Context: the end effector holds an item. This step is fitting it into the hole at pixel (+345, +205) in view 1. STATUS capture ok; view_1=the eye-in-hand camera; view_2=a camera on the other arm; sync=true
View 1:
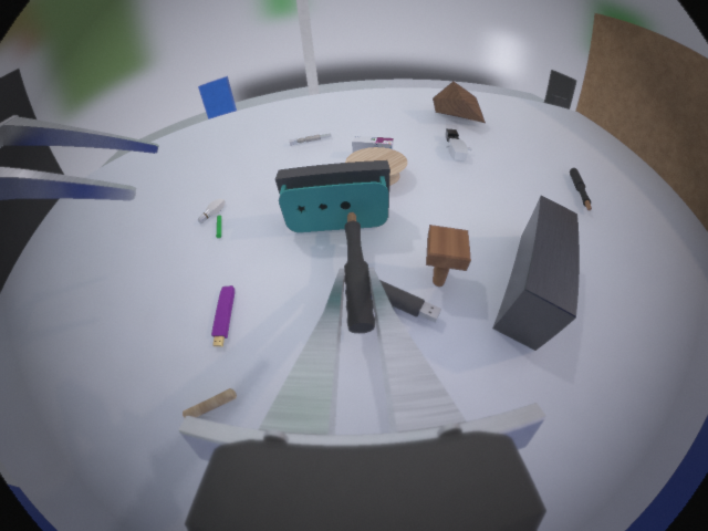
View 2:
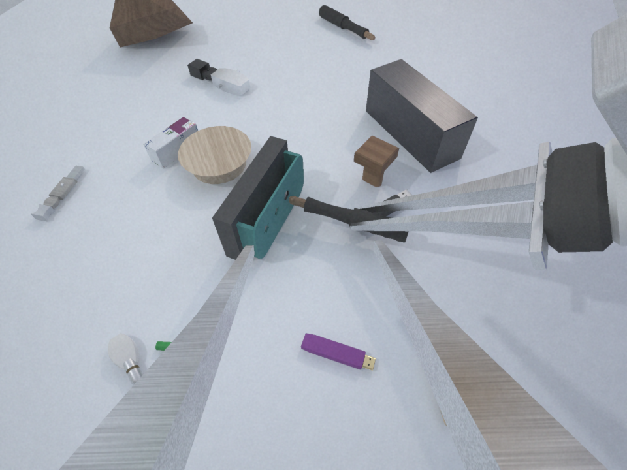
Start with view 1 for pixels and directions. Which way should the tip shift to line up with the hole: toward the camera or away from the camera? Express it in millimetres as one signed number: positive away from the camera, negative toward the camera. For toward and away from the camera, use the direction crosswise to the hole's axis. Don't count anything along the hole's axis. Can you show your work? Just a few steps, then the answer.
View 1: tip at (351, 214), hole at (345, 205)
View 2: tip at (289, 199), hole at (286, 195)
Let g be the gap along the axis, d the offset away from view 1's camera, and s the offset to the right in view 1
s ≈ 4.4 mm
In view 1 it looks 7.0 mm out along the axis: 0.62 g + 0.79 d - 0.01 s = 7.0
In view 2 it looks 3.3 mm out along the axis: 0.95 g + 0.24 d + 0.21 s = 3.3
Solving: g = 0.3 mm, d = 8.7 mm
Answer: -8.7
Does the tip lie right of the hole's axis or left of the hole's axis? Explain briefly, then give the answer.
Tip at (351, 214), hole at (345, 205)
Gap along the axis ≈ 0.2 mm
Pushed straight in, it lands at (351, 214)
Its miss has a component of 5.7 px right
Scale that way ≈ 1.31 px/mm
Offset = 5.7 / 1.31 = 4.4 mm
Answer: Right
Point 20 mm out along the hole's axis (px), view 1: (345, 223)
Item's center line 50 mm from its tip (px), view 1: (355, 264)
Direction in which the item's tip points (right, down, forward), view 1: [-0.06, -0.76, 0.64]
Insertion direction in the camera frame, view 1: [-0.03, -0.76, 0.64]
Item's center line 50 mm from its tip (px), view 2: (350, 216)
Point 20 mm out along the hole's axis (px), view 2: (310, 202)
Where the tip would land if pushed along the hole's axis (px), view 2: (289, 199)
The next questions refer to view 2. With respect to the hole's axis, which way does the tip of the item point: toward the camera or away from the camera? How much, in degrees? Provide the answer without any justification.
Toward, 1°
